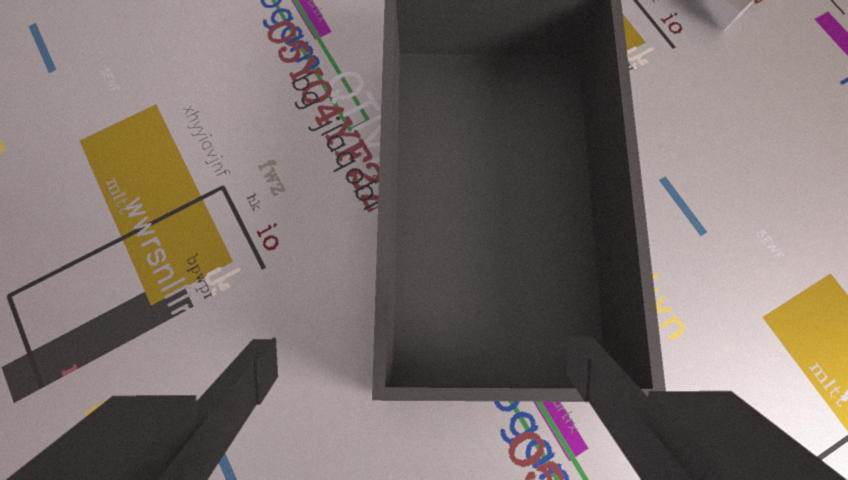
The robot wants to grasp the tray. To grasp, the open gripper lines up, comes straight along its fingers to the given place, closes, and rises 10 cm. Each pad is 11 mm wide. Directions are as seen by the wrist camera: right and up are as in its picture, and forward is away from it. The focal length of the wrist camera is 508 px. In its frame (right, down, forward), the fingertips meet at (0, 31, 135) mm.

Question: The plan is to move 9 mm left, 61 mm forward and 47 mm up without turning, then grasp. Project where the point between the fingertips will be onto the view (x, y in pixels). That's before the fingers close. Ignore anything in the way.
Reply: (399, 198)

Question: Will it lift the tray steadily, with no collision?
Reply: Yes

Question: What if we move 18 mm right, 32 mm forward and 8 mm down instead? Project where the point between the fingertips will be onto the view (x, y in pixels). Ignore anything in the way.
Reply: (478, 356)

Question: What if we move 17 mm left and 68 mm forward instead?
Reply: (381, 316)

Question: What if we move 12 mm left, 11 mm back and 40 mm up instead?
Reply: (372, 202)

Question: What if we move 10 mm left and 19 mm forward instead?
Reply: (388, 341)

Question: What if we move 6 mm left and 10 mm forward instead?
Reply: (401, 347)

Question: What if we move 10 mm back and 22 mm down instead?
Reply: (422, 454)

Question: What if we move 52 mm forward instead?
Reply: (421, 323)

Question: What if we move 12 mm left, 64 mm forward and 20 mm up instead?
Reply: (391, 268)
